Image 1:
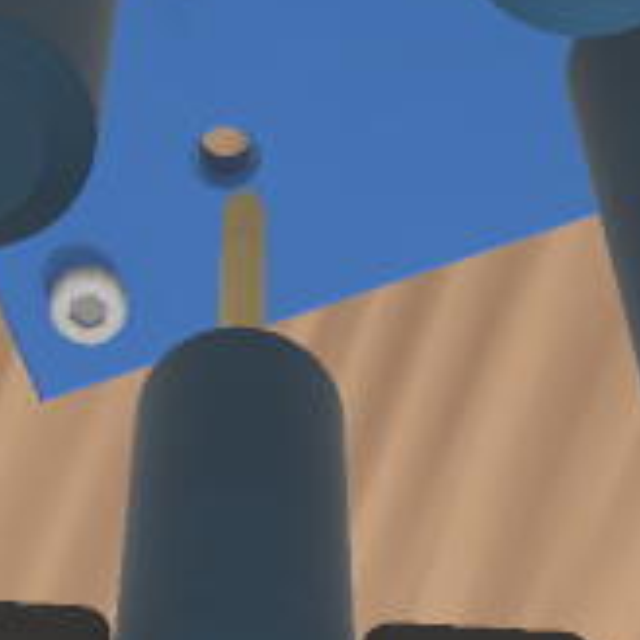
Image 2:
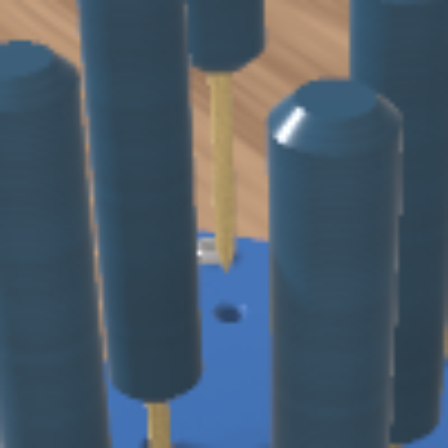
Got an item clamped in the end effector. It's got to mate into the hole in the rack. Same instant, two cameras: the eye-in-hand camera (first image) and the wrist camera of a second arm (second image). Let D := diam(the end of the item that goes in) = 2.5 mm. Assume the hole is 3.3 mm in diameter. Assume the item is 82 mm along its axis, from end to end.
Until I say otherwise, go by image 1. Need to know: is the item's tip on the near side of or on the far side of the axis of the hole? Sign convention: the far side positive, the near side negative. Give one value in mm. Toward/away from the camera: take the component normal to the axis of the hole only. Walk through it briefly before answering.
Image 1: tip at [245, 189], hole at [224, 155]
Image 2: tip at [226, 271], hole at [230, 311]
Let g be the gap along the axis, d the offset away from image 1's camera, and s the offset to the right in image 1
s ≈ 1.3 mm
In image 1 it looks 1.9 mm out along the axis: 0.36 g + 0.93 d - 0.01 s = 1.9
In image 2 it looks 4.9 mm out along the axis: 0.81 g + 0.39 d - 0.45 s = 4.9
Solving: g = 7.1 mm, d = -0.7 mm
So: -0.7
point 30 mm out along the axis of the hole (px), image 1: [216, 367]
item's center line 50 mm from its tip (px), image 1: [234, 621]
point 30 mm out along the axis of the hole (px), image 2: [223, 100]
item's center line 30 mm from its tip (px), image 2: [219, 50]
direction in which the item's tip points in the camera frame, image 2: [0.04, 0.78, 0.63]
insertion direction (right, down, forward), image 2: [0.04, 0.78, 0.63]
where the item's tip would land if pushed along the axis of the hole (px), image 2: [228, 319]
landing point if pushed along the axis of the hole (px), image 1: [246, 144]
